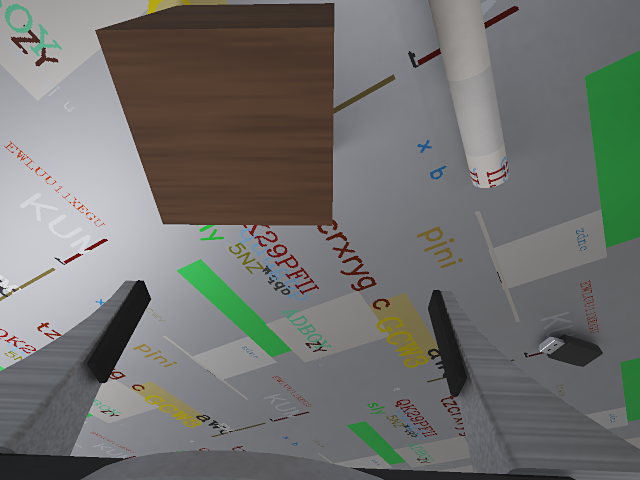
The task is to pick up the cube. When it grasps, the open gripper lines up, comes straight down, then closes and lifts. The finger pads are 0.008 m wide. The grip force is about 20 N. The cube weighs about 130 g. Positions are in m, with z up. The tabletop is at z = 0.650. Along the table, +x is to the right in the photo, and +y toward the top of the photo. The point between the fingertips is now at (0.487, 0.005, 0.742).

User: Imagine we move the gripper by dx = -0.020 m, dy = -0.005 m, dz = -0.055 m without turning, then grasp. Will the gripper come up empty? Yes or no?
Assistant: Yes

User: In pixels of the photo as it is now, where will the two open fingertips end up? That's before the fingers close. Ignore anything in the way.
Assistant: (158, 199) and (349, 205)

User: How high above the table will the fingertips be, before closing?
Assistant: 0.038 m

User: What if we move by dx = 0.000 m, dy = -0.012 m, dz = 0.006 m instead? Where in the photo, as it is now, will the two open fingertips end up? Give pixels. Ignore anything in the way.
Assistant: (151, 333) and (426, 343)

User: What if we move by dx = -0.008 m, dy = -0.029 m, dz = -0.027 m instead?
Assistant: (178, 291) and (380, 297)

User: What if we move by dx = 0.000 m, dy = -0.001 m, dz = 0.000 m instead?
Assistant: (149, 292) and (429, 301)

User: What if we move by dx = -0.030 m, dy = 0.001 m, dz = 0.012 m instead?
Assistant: (13, 318) and (320, 328)

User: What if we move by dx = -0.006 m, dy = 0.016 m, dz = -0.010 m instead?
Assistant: (122, 221) and (410, 230)

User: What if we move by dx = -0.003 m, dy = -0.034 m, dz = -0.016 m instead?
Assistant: (183, 322) and (394, 329)
